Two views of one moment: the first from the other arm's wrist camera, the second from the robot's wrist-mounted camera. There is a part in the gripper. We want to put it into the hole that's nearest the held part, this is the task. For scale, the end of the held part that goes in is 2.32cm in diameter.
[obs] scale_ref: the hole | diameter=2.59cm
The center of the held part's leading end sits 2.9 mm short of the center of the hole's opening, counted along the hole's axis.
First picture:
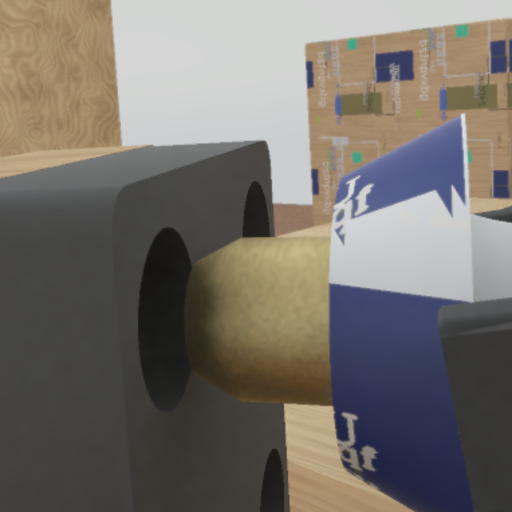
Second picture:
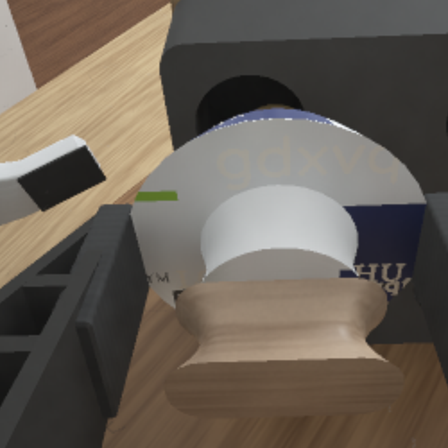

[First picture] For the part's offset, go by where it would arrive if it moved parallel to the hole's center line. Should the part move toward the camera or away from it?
toward
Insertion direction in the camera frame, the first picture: [-0.93, 0.03, 0.36]
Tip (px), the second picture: (275, 136)
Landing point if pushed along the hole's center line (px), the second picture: (275, 129)
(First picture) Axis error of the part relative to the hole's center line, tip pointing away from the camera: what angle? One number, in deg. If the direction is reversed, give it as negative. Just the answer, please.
0.0
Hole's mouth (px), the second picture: (250, 125)
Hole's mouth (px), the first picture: (170, 318)
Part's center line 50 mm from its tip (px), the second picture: (281, 304)
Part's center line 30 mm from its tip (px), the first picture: (418, 322)
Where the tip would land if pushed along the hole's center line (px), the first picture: (182, 317)
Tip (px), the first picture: (201, 317)
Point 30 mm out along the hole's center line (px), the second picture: (249, 210)
